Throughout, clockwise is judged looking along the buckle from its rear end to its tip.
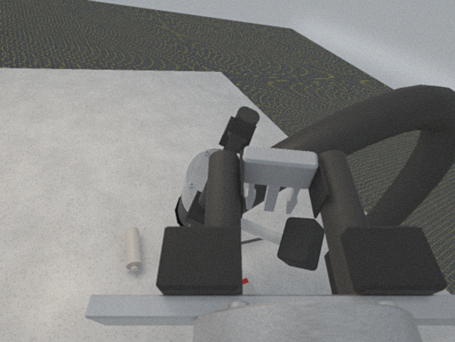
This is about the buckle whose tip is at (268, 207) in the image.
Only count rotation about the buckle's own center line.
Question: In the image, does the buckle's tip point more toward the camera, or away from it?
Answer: away
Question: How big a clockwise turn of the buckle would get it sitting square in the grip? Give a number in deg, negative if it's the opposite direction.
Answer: -7
